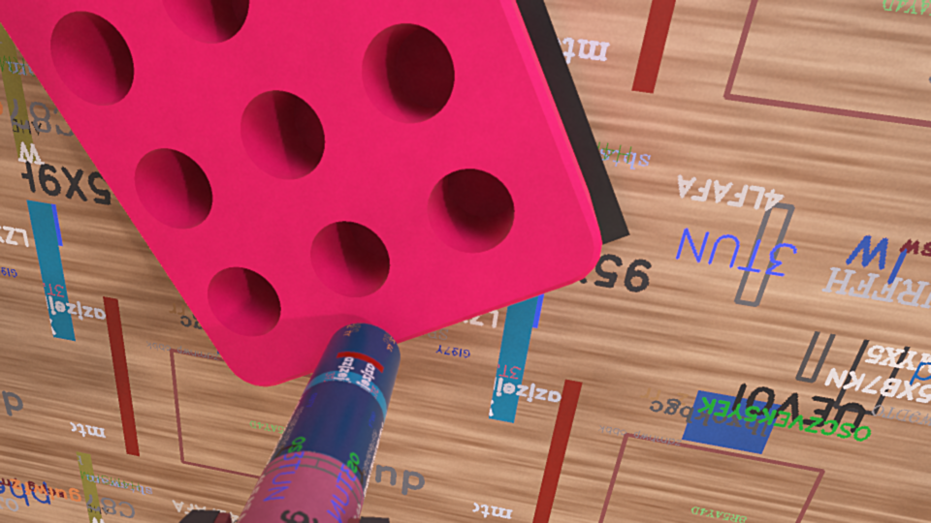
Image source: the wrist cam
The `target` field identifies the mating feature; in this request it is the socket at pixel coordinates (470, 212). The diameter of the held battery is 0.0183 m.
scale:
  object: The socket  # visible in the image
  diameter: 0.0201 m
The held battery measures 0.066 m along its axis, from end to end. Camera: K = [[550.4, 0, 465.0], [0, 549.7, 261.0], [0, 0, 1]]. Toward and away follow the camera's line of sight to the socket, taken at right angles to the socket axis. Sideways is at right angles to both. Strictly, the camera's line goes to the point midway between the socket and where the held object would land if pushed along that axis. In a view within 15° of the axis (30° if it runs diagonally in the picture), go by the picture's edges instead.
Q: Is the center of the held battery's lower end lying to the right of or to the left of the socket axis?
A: Left
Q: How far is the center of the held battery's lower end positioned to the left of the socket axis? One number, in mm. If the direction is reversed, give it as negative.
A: 6
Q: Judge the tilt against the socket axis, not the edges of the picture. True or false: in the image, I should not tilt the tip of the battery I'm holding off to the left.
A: True
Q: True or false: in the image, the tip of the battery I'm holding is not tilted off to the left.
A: False
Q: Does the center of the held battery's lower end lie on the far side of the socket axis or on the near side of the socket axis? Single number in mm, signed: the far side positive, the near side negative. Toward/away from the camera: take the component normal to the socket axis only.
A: 44
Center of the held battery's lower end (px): (364, 354)
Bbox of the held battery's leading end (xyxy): [327, 322, 400, 385]
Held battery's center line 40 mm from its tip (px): (319, 472)
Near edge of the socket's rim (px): (491, 174)
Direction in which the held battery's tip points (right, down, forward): [0.04, -0.38, 0.92]
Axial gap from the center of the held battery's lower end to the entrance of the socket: 5 mm
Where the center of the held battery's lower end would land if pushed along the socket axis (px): (370, 343)
